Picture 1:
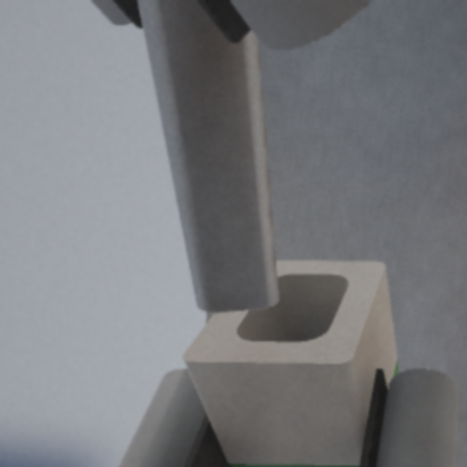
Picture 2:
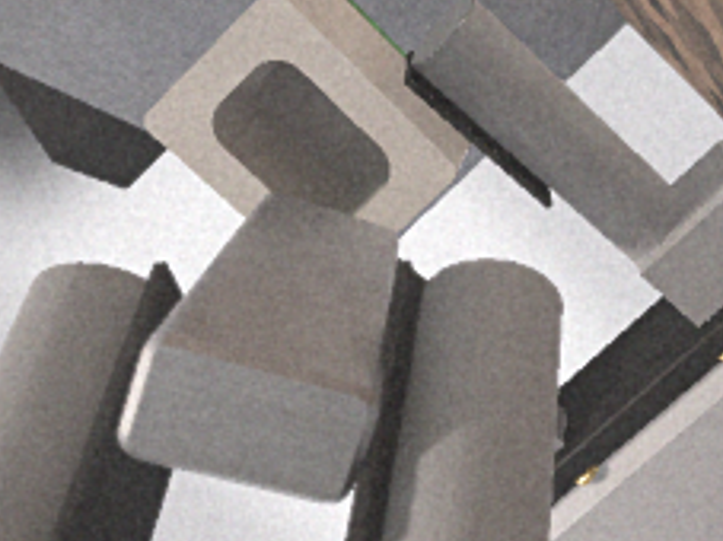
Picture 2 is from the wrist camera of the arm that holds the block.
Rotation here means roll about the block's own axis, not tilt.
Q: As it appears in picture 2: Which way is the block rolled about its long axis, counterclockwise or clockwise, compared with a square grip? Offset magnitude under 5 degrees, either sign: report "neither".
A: Clockwise
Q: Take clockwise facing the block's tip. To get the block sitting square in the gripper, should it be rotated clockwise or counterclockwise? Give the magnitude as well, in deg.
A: 21.5 degrees clockwise
